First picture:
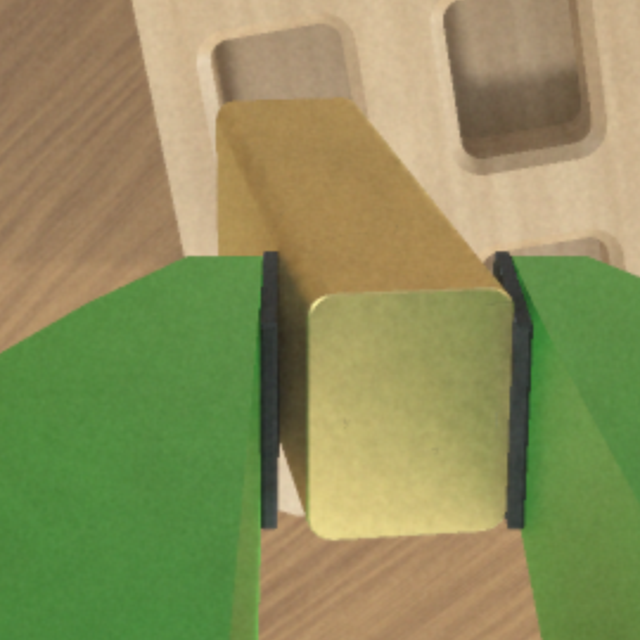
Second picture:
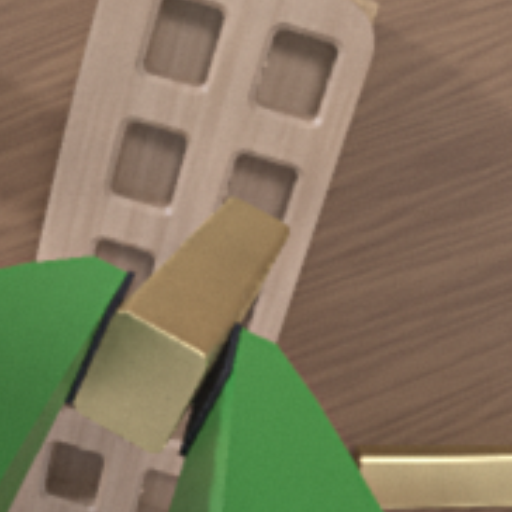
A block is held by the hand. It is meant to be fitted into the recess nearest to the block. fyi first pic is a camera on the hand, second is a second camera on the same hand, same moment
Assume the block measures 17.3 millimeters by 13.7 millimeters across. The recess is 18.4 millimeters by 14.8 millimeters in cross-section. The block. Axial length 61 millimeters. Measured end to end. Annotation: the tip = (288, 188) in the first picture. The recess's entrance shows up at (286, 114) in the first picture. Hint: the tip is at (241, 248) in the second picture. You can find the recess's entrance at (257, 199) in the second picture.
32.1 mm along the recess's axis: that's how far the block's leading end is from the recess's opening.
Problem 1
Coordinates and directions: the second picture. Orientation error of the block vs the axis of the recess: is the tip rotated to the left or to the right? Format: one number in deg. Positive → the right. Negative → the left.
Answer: 8
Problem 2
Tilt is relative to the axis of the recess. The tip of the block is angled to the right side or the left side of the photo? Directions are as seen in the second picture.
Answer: It is angled to the right side.
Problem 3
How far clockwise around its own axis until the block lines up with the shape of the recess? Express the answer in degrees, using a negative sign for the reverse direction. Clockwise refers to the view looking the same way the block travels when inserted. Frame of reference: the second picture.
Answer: -10
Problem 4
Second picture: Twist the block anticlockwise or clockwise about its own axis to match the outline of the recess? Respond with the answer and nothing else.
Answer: Anticlockwise
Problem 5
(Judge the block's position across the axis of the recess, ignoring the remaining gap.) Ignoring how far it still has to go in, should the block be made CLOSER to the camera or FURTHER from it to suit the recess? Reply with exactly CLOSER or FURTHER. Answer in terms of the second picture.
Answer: CLOSER
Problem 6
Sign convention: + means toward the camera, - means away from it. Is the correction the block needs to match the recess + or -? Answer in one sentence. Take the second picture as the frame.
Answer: The correction is +.
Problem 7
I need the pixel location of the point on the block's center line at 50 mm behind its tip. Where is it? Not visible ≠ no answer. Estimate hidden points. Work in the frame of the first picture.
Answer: (380, 361)
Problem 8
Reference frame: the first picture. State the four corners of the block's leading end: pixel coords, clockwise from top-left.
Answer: (215, 101), (359, 96), (358, 272), (218, 277)
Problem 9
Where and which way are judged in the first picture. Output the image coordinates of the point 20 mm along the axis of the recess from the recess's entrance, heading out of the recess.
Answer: (285, 163)
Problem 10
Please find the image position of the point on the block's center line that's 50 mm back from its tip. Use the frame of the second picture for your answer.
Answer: (163, 351)
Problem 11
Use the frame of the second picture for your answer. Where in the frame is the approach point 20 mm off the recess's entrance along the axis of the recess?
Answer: (250, 226)
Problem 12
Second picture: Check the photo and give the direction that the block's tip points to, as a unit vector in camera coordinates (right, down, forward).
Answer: [0.14, -0.30, 0.94]
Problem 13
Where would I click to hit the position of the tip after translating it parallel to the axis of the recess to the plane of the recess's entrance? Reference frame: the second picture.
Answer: (254, 202)
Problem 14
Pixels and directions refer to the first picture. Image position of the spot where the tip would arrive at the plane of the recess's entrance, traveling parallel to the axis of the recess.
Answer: (289, 106)
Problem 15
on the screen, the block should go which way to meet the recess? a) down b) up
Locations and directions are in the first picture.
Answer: a
